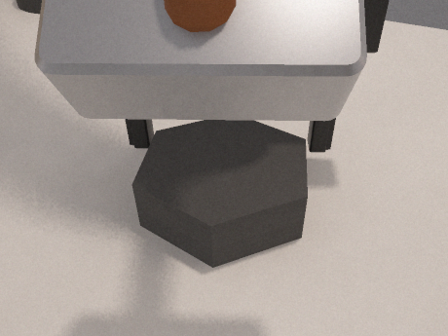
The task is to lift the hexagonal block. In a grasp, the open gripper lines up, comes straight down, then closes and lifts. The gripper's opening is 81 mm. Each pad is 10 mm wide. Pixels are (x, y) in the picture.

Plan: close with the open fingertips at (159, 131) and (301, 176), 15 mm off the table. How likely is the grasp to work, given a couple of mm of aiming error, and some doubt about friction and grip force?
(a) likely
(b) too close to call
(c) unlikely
c
